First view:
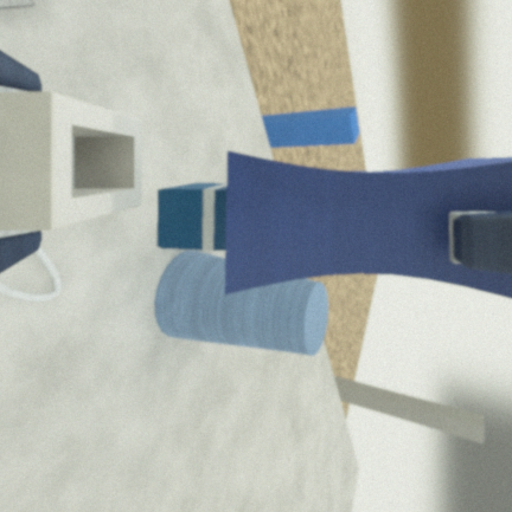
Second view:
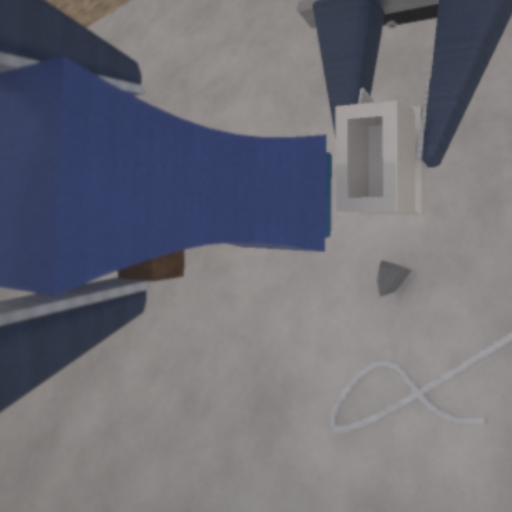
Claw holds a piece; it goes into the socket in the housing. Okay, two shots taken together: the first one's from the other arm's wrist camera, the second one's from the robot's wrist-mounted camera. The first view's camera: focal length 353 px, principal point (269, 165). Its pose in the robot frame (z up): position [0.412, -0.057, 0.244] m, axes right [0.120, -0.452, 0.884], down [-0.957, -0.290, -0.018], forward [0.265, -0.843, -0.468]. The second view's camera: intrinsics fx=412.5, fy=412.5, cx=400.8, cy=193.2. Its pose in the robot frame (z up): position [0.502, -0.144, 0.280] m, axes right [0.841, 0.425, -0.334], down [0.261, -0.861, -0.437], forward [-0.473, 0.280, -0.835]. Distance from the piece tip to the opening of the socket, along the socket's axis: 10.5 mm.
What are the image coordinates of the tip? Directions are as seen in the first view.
(176, 210)

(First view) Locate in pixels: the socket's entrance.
(108, 162)

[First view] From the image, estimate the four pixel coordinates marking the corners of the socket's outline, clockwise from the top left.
(71, 124), (134, 136), (134, 188), (71, 198)

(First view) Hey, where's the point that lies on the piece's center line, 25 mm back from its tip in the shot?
(281, 213)

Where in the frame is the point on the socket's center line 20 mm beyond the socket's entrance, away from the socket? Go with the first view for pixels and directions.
(205, 162)

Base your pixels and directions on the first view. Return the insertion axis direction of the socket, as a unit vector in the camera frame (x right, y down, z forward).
[-1.00, 0.00, 0.04]

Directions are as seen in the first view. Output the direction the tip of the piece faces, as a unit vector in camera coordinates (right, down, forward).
[-1.00, -0.02, 0.07]

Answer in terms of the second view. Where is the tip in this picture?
(315, 195)

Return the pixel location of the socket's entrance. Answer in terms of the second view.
(364, 157)

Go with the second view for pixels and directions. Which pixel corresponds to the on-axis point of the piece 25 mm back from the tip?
(255, 191)

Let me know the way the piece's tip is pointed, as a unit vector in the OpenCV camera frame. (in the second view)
[0.40, 0.04, 0.91]

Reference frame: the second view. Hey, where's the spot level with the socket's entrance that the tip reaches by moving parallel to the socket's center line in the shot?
(334, 195)

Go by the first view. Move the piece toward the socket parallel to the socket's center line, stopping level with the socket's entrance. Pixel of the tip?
(133, 210)

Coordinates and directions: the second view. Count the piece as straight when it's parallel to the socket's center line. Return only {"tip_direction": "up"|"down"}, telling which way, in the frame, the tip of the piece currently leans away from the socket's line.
{"tip_direction": "down"}

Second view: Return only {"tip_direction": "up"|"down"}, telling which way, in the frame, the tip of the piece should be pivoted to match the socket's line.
{"tip_direction": "up"}

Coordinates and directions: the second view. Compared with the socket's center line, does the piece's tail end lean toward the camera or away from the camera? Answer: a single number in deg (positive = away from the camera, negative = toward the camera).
1

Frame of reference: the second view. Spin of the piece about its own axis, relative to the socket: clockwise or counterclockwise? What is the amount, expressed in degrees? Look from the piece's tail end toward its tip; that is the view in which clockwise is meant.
0 degrees

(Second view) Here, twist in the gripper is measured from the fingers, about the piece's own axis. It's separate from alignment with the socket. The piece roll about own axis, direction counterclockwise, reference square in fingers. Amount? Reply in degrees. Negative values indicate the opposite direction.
0

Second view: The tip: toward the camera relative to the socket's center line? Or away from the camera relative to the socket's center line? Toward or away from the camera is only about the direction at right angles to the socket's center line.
Away

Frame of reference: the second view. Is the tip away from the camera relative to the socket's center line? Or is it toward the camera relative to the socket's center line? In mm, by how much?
10.2 mm away

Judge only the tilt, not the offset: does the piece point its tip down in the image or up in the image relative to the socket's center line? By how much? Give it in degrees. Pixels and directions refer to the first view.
1 degree up
